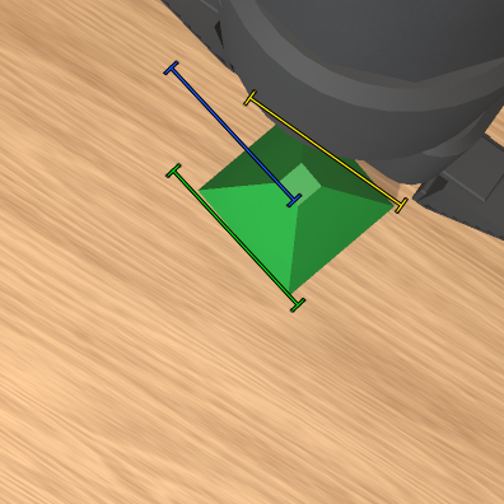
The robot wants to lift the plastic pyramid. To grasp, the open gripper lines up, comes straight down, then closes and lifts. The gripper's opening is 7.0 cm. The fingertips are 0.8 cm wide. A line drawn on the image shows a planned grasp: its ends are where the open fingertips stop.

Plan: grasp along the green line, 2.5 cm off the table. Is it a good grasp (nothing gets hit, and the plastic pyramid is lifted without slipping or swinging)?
No
